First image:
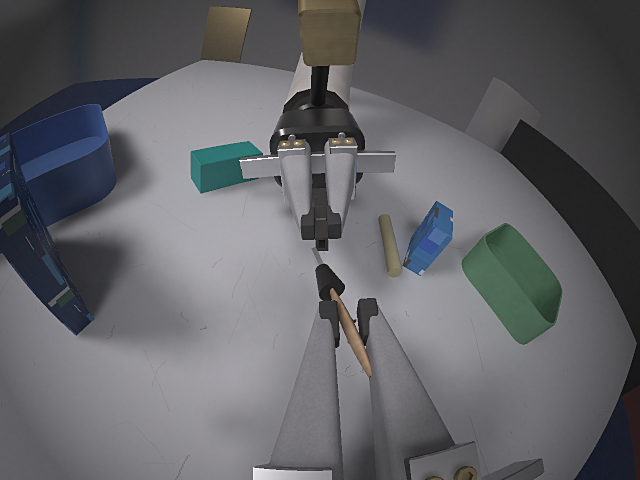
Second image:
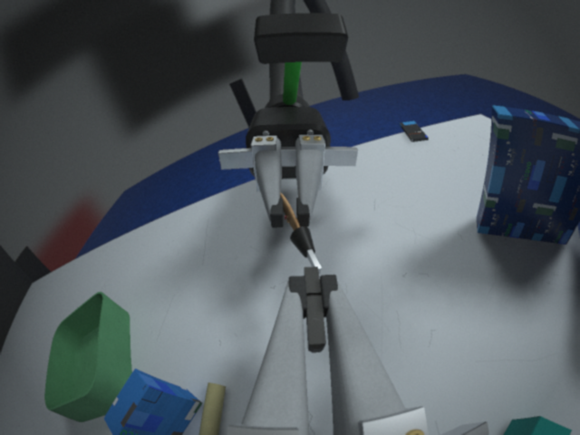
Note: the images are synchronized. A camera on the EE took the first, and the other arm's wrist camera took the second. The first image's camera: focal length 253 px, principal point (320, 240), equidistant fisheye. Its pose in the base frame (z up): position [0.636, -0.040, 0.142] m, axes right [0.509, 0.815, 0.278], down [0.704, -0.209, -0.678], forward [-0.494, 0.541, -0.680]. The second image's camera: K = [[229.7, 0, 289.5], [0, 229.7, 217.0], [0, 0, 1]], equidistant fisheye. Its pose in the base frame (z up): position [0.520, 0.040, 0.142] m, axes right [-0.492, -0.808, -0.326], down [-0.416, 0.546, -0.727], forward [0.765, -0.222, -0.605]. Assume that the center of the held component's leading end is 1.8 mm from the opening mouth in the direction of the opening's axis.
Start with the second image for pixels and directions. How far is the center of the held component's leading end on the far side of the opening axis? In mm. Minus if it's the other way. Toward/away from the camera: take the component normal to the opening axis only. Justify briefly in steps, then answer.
The second image: tip at (318, 271), opening at (310, 272)
The first image: tip at (313, 251), opening at (321, 244)
Let g be the gap along the axis, d the offset away from the second image's camera, and s the offset to the right in the second image
s ≈ 3.6 mm
In the second image it looks 0.0 mm out along the axis: 0.83 g - 0.56 d + 0.01 s = 0.0
In the first image it looks 2.9 mm out along the axis: 0.69 g + 0.71 d - 0.09 s = 2.9
Solving: g = 1.8 mm, d = 2.8 mm
So: +2.8
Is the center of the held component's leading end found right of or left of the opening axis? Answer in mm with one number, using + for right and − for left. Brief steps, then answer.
Tip at (318, 271), opening at (310, 272)
Gap along the axis ≈ 1.8 mm
Pushed straight in, it lands at (319, 275)
Its miss has a component of 8.1 px right
Scale that way ≈ 2.27 px/mm
Offset = 8.1 / 2.27 = 3.6 mm
So: +3.6
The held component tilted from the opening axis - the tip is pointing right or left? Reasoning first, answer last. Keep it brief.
Tip at (318, 271)
50 mm back along its center line: (285, 205)
If it were straight, that would be at (310, 202)
The difference has a component of 24.7 px left
At about 1.67 px/mm, that's 24.7 / 1.67 = 14.8 mm
Its back end leans asin(14.8 / 50) = 17° that way, so its tip points right
So: right
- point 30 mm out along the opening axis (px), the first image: (324, 299)
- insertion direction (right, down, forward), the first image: [-0.03, -0.68, 0.73]
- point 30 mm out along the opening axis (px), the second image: (306, 224)
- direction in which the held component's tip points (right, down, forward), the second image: [0.31, 0.63, -0.71]
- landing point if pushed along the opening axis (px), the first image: (313, 248)
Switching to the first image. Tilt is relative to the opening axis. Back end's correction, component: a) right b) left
b
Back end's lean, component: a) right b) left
a
